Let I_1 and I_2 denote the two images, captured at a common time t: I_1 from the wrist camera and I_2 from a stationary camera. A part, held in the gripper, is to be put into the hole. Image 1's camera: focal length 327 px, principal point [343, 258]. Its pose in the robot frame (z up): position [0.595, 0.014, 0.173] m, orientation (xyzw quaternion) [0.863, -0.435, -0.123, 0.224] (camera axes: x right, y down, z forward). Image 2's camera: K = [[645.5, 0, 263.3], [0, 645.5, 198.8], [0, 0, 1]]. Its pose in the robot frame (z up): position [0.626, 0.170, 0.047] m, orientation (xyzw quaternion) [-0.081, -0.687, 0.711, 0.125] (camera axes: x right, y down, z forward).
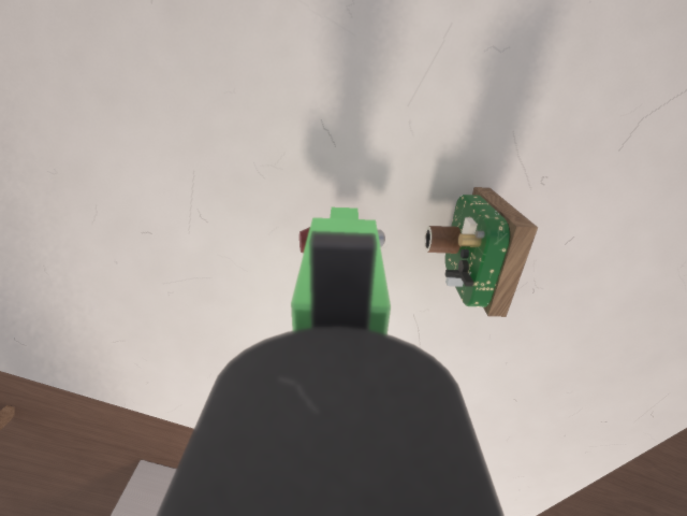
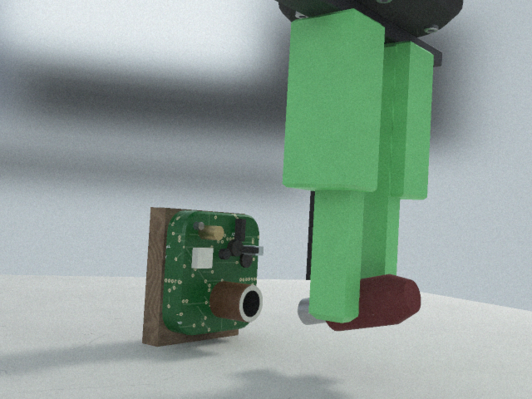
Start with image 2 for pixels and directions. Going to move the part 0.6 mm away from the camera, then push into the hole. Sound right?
No. That move goes the wrong way. Swing the part's tail end 13 degrees down in the image and 4 degrees away from the camera, pivoting on its tip. Move the part 0.6 mm towards the camera. Then push it straight in.
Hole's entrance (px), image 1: [427, 239]
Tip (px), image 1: [383, 238]
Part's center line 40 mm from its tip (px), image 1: [307, 241]
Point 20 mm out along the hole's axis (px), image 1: [389, 237]
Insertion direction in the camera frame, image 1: [1.00, 0.04, 0.00]
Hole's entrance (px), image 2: [251, 303]
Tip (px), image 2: [303, 312]
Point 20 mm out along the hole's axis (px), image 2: [294, 310]
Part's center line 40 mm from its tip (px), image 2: [402, 297]
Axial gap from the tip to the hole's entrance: 23.5 mm
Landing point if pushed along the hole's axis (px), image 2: [252, 304]
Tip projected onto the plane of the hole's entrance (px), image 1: [427, 239]

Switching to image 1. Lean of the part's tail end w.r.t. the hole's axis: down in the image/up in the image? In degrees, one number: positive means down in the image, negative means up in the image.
+4

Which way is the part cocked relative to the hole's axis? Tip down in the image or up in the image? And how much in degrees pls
Up, 4 degrees
